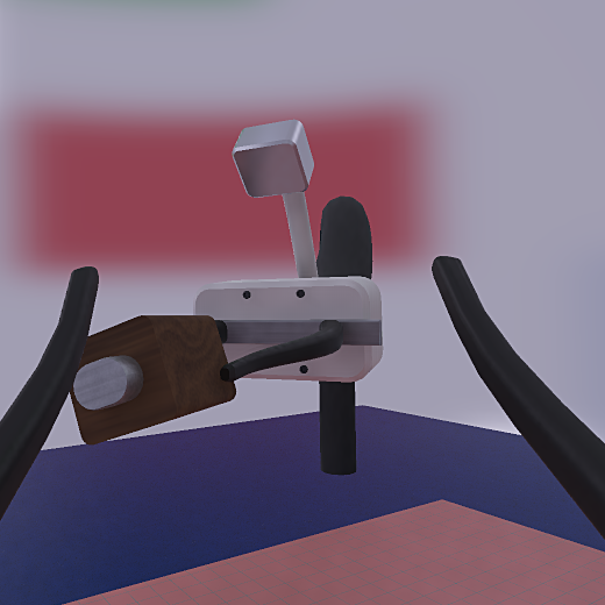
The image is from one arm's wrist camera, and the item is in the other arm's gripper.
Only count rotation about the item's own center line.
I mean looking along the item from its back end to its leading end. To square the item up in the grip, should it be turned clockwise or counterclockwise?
Counterclockwise

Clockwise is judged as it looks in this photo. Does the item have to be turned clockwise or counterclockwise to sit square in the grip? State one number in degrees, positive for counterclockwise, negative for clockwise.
-18.7
